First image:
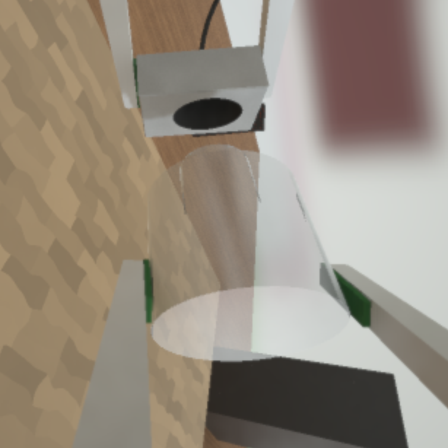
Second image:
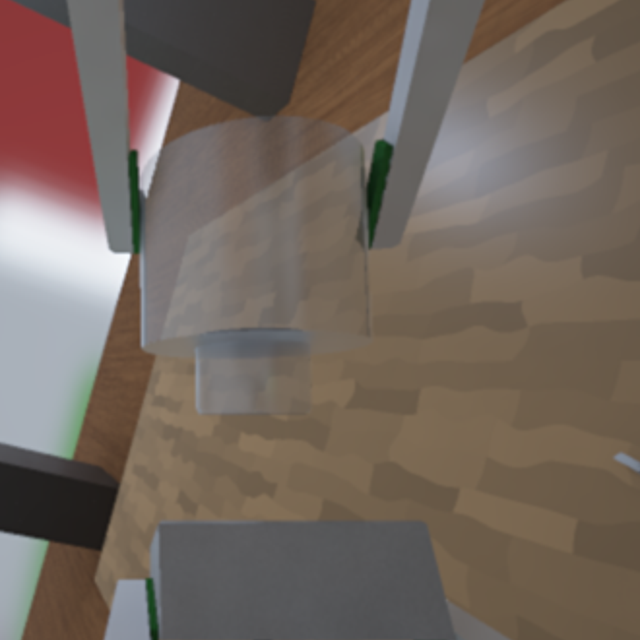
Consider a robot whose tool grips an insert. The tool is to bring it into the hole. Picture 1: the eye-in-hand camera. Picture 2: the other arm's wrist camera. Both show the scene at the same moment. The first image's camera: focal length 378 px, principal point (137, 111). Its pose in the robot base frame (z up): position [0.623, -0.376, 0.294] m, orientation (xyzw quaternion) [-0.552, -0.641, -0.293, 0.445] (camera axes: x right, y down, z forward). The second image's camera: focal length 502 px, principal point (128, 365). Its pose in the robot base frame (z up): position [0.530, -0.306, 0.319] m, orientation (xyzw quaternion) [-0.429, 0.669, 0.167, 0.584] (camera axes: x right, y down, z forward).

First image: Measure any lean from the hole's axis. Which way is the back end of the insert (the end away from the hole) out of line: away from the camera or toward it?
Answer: Toward it
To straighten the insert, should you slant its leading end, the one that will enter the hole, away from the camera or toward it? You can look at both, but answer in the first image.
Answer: toward
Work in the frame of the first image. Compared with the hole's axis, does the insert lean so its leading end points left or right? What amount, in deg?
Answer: 3.0 degrees left
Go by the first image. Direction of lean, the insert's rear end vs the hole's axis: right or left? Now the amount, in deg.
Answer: 3.0 degrees right
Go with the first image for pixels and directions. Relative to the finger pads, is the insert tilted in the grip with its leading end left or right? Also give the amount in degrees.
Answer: 1.1 degrees left
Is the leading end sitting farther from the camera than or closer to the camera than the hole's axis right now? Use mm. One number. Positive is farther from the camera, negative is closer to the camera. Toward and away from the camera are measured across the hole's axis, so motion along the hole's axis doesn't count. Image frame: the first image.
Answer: -8.9
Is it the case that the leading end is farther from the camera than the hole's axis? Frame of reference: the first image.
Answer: No
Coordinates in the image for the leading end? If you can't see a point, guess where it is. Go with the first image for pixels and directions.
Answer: (213, 166)
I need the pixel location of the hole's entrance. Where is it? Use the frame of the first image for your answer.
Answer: (207, 115)
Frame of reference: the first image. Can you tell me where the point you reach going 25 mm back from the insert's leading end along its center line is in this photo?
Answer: (224, 217)
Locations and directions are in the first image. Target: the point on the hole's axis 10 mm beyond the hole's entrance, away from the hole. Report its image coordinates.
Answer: (209, 134)
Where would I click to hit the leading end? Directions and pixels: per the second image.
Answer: (252, 413)
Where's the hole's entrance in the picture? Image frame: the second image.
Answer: (251, 535)
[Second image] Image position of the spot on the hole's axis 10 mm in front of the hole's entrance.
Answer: (247, 494)
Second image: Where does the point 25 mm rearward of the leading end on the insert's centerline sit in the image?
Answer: (250, 318)
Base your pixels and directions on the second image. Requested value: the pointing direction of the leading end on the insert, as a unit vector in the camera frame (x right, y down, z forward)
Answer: [0.00, 1.00, -0.09]
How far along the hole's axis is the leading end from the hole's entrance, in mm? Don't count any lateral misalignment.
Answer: 29.2 mm
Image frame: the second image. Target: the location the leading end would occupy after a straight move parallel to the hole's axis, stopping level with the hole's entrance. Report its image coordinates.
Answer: (266, 530)
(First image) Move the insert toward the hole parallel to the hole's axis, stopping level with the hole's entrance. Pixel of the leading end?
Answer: (205, 106)
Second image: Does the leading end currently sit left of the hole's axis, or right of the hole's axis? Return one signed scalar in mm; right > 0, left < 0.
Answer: 3.7
